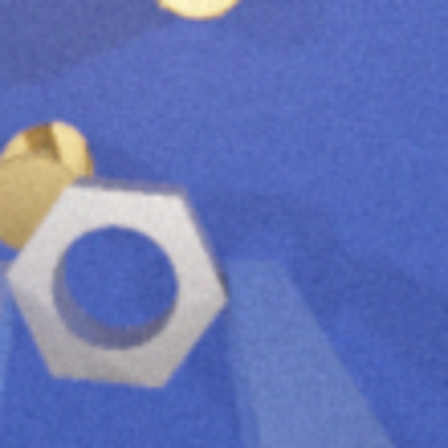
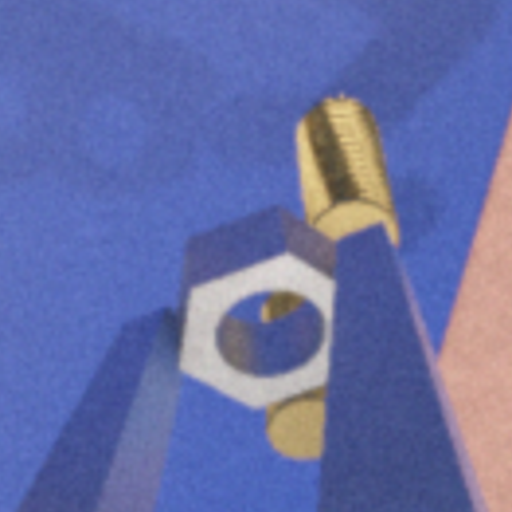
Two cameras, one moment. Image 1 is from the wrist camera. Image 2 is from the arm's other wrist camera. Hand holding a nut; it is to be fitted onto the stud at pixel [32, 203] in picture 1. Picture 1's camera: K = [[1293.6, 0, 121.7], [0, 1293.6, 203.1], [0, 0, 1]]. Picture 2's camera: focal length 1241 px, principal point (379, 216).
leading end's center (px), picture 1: (123, 268)
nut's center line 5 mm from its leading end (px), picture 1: (118, 279)
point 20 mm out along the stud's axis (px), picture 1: (10, 251)
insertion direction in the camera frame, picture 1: [0.02, -0.19, 0.98]
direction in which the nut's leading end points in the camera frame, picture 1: [0.08, -0.14, 0.99]
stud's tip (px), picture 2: (353, 240)
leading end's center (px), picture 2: (261, 279)
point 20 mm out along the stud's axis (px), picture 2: (372, 363)
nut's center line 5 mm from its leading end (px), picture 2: (267, 311)
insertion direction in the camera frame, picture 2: [-0.10, -0.55, 0.83]
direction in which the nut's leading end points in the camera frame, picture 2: [-0.18, -0.56, 0.81]
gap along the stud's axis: 0.0071 m
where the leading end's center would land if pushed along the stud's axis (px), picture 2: (260, 239)
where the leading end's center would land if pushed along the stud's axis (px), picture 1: (124, 250)

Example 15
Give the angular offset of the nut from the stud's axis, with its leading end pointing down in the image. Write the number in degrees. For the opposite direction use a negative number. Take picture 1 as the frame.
+3

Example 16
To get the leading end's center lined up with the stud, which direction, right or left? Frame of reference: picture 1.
left

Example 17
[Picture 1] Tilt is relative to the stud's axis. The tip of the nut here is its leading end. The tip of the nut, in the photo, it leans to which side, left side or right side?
right

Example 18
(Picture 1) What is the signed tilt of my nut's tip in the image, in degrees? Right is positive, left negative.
4°

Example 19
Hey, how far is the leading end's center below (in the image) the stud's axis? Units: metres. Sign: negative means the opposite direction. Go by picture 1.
+0.0045

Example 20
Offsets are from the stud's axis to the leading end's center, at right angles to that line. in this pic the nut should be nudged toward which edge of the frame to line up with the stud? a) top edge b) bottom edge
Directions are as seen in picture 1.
a
